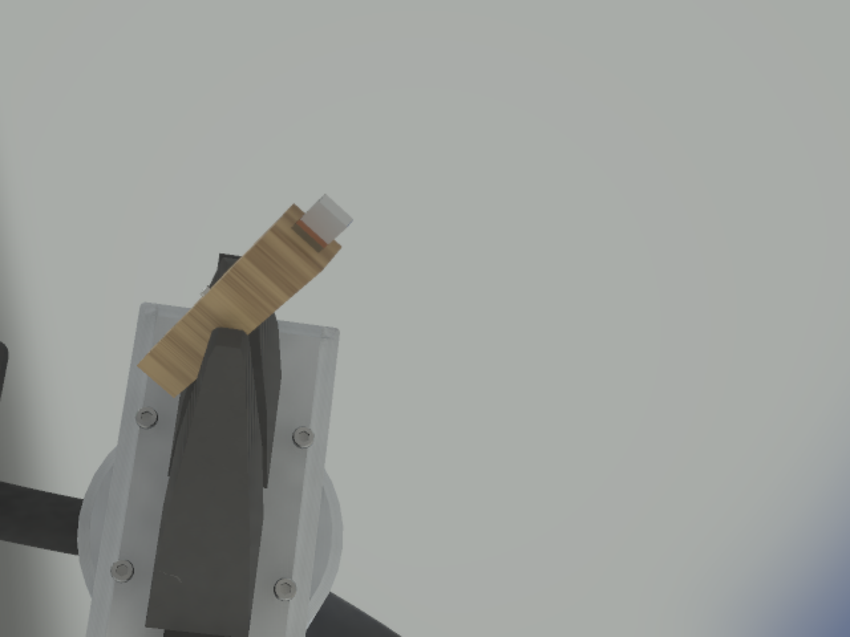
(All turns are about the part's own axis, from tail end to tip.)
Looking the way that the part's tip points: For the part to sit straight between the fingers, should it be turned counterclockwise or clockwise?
clockwise
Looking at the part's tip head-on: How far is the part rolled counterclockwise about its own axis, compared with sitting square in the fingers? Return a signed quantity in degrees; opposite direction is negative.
-31
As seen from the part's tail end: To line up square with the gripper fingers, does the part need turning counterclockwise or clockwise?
clockwise
